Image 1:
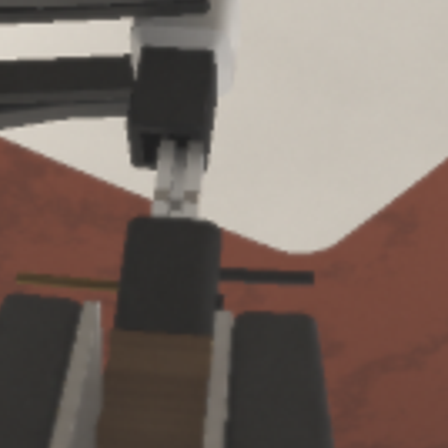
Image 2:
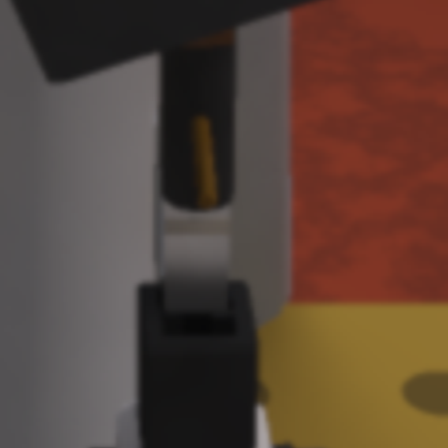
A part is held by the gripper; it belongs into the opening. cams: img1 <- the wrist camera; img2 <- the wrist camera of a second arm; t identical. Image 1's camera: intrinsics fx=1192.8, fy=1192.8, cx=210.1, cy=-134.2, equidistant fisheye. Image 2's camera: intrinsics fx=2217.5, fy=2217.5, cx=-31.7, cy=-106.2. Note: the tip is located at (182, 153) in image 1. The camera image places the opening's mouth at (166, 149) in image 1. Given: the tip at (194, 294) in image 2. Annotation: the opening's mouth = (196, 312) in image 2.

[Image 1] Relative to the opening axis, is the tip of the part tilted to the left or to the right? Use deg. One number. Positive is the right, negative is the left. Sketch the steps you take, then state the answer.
Tip at (182, 153)
30 mm back along its center line: (155, 414)
If it were straight, that would be at (139, 413)
The difference has a component of 15.5 px to the right
At about 11.34 px/mm, that's 15.5 / 11.34 = 1.4 mm
Its rear end leans asin(1.4 / 30) = 3° that way, so its tip points to the left
Answer: -3

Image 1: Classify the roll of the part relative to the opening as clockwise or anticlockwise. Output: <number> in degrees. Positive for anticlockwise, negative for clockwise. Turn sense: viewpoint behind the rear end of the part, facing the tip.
-3

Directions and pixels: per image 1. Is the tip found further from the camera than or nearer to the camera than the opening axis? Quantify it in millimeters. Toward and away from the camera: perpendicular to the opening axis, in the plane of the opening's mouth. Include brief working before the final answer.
Image 1: tip at (182, 153), opening at (166, 149)
Image 2: tip at (194, 294), opening at (196, 312)
Let g be the gap along the axis, d the offset away from image 1's camera, and s the offset to the right in image 1
s ≈ 1.7 mm
In image 1 it looks 0.0 mm out along the axis: 0.8 g + 0.6 d - 0.01 s = 0.0
In image 2 it looks -0.1 mm across the axis (right is positive): 1.0 d + 0.06 s = -0.1
Solving: g = 0.2 mm, d = -0.2 mm
Answer: 0.2 mm nearer
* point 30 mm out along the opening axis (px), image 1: (120, 408)
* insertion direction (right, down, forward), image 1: [0.11, -0.62, 0.78]
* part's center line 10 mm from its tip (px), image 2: (196, 174)
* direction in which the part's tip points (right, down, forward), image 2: [0.03, 0.91, 0.41]
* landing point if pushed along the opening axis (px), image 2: (194, 297)
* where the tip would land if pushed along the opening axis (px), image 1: (183, 151)
